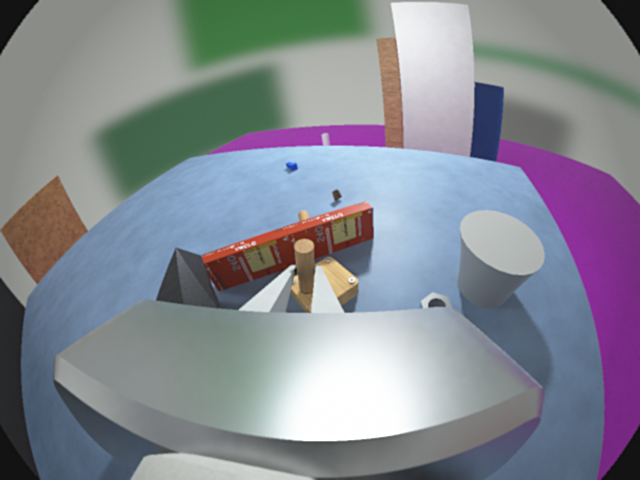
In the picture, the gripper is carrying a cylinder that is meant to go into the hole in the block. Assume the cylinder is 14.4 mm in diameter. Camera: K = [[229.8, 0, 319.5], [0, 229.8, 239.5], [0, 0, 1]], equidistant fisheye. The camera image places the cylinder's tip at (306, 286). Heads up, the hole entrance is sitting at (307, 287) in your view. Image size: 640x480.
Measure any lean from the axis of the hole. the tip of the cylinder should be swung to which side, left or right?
right

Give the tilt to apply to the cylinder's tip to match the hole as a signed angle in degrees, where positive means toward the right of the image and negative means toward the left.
+7°

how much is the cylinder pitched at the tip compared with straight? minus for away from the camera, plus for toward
-6°

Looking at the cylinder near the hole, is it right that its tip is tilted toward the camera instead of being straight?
No

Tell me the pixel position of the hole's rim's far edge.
(305, 281)

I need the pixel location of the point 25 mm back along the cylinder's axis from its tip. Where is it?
(305, 269)

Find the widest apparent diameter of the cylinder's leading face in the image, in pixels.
16

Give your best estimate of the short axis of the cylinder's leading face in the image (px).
13

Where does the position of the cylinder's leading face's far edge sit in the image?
(305, 280)

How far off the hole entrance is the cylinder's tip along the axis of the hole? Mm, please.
3.2 mm

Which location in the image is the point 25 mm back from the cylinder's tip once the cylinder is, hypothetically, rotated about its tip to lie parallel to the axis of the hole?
(301, 267)

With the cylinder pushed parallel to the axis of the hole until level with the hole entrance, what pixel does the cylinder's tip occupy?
(307, 288)
